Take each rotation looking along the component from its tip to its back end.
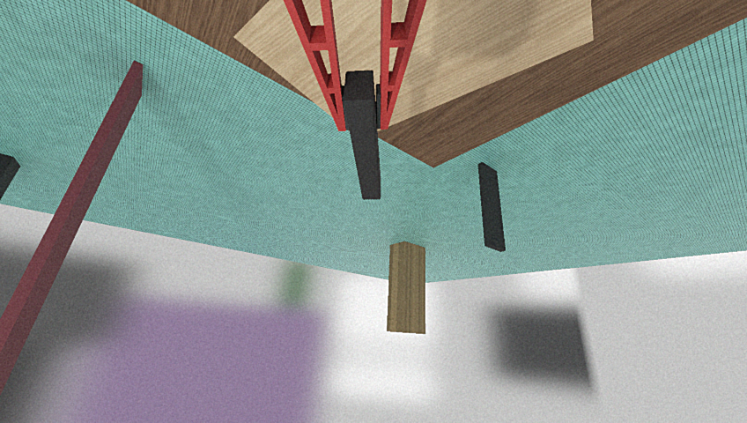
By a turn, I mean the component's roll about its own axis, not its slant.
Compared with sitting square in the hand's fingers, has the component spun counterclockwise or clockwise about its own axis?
Counterclockwise
